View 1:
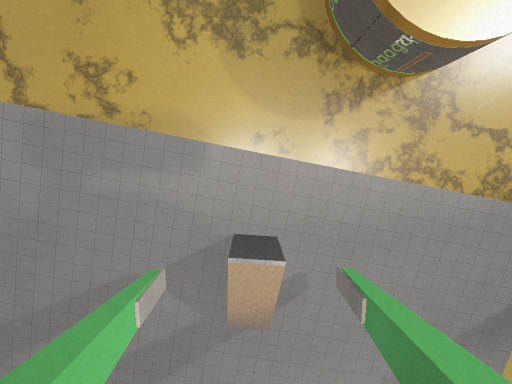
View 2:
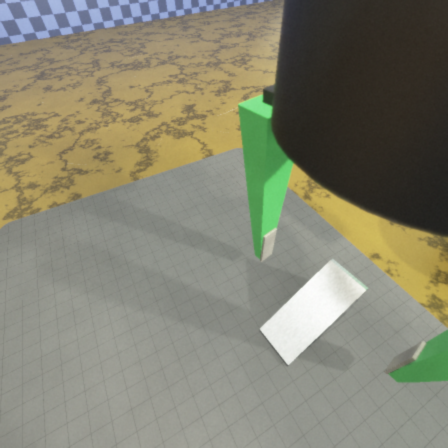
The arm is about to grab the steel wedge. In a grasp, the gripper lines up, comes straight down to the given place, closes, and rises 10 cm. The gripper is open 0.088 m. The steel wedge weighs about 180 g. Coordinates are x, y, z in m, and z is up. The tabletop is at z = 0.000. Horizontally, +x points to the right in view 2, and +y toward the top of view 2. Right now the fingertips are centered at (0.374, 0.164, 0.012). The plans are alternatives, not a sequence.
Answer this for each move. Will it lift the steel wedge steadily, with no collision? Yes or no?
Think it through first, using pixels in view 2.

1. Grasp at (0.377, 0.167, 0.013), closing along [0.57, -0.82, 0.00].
Open fingertips: (274, 251) and (389, 362)
Their height above the table: 0.013 m
Way in: clear.
The fingers overlap it by 0.014 m from their tips.
Width at the pads: 0.023 m
Once gripped, the pads press on it head-on.
Weight: about 180 g
Center of mass: (317, 306), 0.006 m horizontally from the middle of where it's gripped
The pads can hold that.
Answer: Yes

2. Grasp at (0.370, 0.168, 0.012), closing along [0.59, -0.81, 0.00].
Open fingertips: (264, 251) and (376, 360)
Their height above the table: 0.012 m
Way in: clear.
The fingers overlap it by 0.013 m from their tips.
Width at the pads: 0.024 m
Once gripped, the pads press on it head-on.
Weight: about 180 g
Center of mass: (317, 306), 0.001 m horizontally from the middle of where it's gripped
The pads can hold that.
Answer: Yes
